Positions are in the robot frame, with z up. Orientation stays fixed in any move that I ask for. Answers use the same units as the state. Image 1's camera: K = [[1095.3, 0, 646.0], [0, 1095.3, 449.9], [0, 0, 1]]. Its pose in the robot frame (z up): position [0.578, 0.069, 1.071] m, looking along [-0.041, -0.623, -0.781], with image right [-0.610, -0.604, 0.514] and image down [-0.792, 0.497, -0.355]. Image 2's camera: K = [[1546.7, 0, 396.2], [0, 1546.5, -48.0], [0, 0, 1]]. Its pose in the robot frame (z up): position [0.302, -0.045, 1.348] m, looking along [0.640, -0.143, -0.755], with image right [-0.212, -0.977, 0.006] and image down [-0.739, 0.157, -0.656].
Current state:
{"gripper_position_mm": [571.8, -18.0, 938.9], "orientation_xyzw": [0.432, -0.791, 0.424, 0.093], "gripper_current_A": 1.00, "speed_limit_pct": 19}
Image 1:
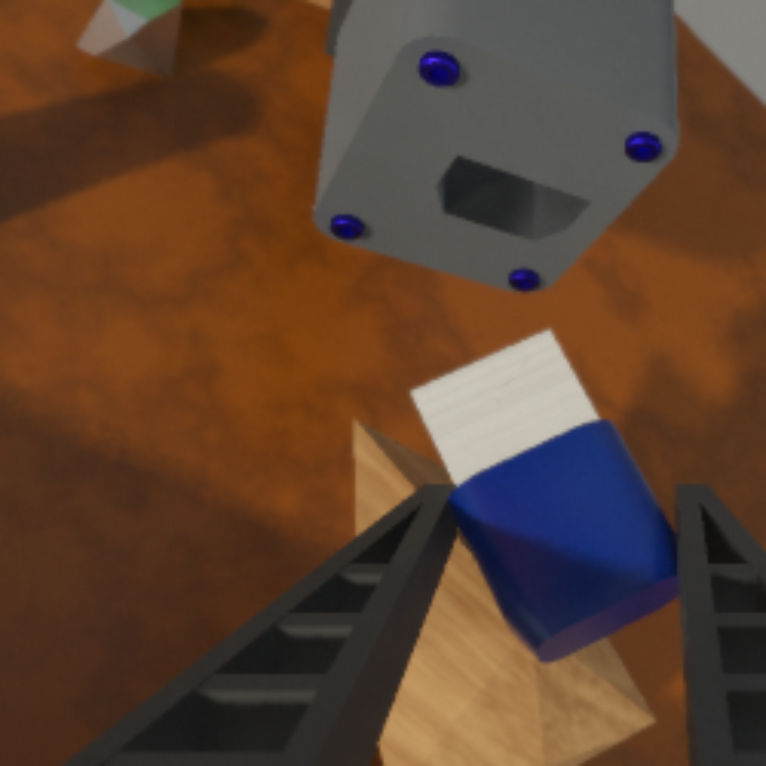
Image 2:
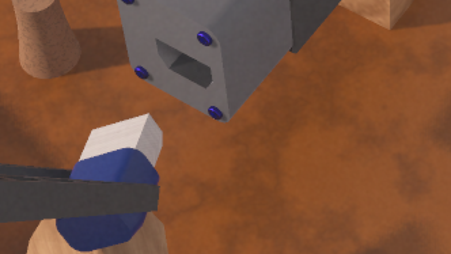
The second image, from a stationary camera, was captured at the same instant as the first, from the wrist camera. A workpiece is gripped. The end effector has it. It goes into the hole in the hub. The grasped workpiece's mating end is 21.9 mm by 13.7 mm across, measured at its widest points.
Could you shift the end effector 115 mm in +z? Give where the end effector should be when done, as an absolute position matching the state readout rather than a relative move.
[571.8, -18.0, 1053.9]
